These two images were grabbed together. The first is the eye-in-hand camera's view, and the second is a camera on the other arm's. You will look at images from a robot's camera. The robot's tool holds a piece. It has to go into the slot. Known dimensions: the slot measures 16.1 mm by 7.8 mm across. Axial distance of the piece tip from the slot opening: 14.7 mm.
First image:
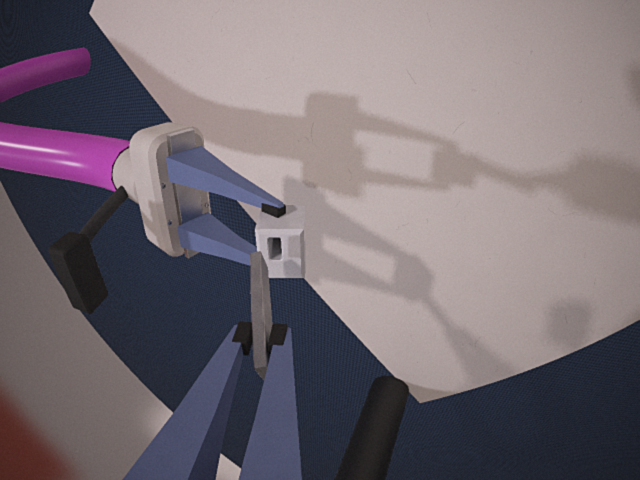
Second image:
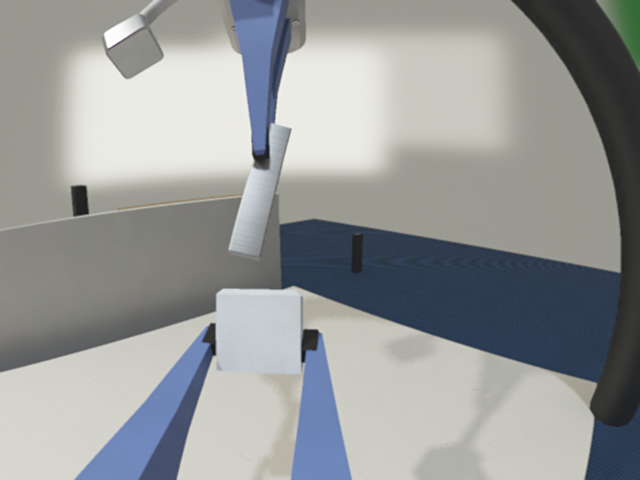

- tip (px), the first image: (259, 260)
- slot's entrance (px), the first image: (275, 249)
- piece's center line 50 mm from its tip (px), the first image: (263, 335)
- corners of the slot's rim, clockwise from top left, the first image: (267, 237), (280, 237), (282, 260), (269, 260)
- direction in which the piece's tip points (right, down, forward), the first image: [-0.17, -0.63, 0.75]
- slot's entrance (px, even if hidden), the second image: (250, 290)
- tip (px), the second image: (244, 255)
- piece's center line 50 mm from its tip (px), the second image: (268, 159)
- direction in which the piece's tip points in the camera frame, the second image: [-0.16, 0.93, -0.34]
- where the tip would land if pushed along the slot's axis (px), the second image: (243, 289)
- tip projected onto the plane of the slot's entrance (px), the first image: (262, 247)

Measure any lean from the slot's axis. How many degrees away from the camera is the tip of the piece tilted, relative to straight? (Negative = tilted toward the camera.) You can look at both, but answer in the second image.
-6°

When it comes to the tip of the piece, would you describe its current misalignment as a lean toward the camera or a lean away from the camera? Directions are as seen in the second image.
Toward

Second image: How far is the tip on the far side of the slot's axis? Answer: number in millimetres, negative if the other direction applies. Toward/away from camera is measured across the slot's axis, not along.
-7.1

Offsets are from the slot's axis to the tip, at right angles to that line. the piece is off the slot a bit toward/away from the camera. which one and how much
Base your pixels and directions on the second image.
toward, 7.1 mm

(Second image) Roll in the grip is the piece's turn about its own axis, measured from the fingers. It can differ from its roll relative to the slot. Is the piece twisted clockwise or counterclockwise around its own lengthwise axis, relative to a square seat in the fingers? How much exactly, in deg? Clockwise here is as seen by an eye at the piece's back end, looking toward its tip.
counterclockwise, 11°

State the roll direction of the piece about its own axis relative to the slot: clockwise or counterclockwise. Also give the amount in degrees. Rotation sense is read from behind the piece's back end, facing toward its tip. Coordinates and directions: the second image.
counterclockwise, 12°
